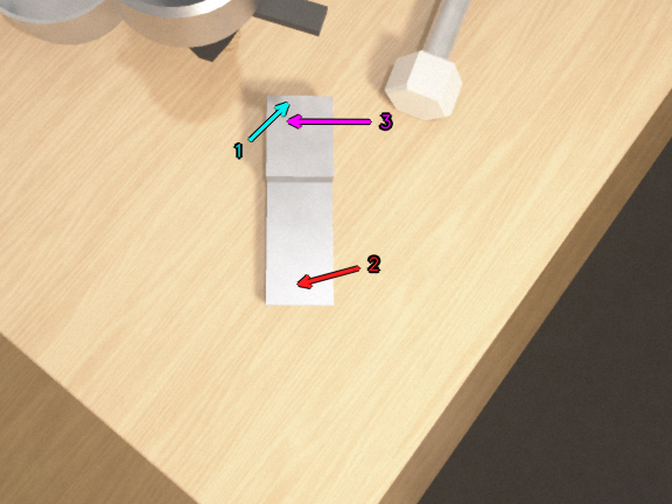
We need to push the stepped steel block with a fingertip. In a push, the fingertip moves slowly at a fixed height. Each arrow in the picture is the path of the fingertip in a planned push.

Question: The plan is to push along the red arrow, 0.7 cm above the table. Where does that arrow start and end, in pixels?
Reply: From (357, 268) to (299, 284)

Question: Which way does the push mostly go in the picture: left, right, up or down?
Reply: left

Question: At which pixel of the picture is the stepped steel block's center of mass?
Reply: (299, 184)

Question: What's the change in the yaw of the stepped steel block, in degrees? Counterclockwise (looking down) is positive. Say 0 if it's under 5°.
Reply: -18
